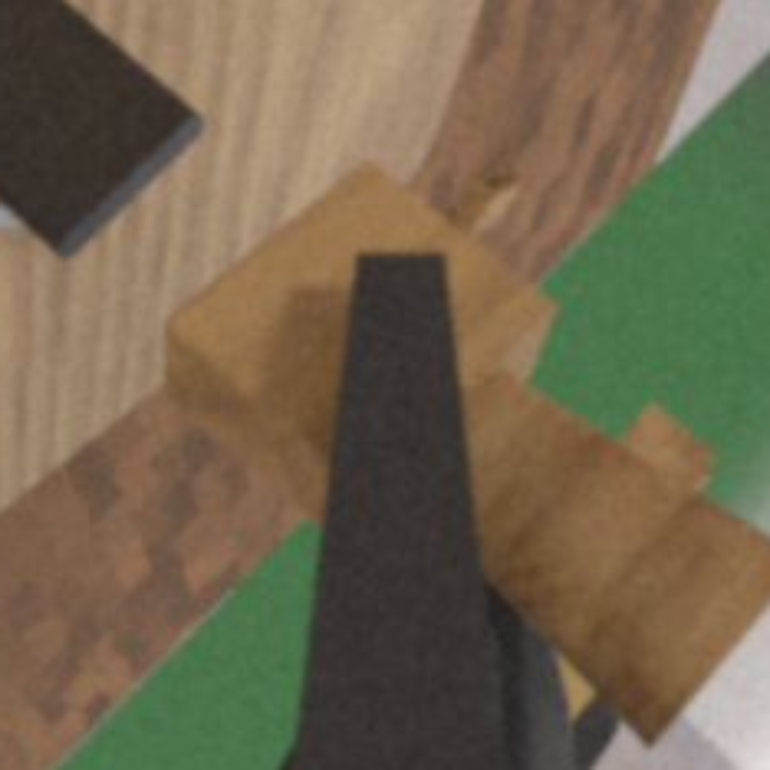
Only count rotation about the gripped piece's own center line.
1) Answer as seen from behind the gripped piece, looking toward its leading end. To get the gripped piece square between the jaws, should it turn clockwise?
No
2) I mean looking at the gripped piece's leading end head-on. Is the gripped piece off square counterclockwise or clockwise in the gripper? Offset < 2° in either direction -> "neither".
Counterclockwise
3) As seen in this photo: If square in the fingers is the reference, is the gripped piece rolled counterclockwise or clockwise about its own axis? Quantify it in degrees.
16° clockwise
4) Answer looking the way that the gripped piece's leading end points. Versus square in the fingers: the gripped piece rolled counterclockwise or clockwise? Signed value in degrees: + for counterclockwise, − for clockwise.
-16
